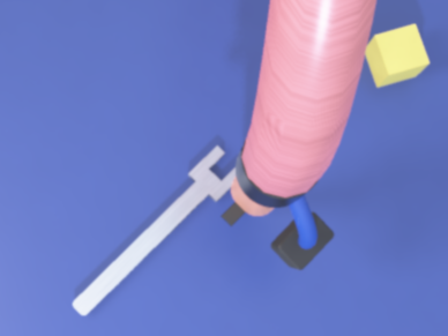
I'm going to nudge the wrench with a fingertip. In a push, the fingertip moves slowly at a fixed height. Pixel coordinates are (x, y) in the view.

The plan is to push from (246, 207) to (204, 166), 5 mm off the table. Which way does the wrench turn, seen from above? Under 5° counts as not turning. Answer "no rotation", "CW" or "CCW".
CCW
